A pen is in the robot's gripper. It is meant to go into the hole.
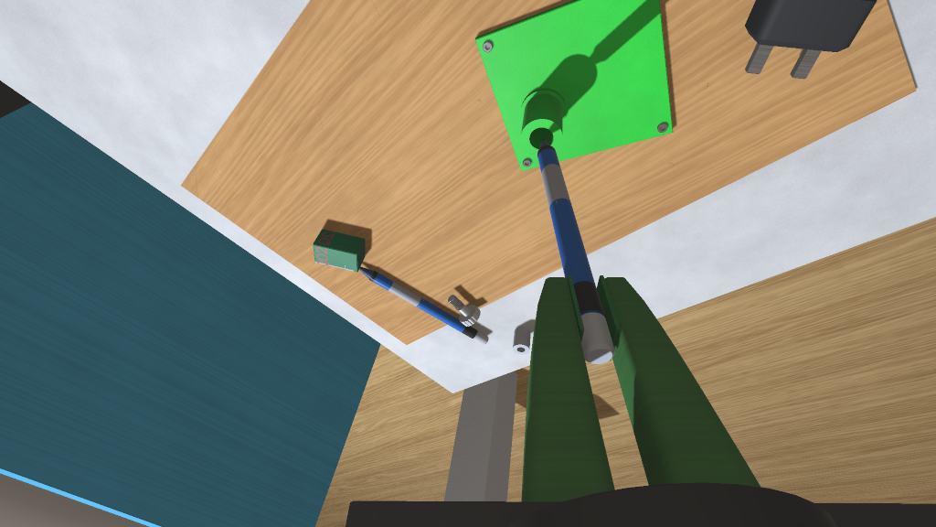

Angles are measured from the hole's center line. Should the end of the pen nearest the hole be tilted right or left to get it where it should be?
right

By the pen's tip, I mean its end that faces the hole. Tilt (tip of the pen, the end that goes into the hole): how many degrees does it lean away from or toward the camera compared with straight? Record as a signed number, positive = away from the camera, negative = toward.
2.3°

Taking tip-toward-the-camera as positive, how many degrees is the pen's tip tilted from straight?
-2.3 degrees
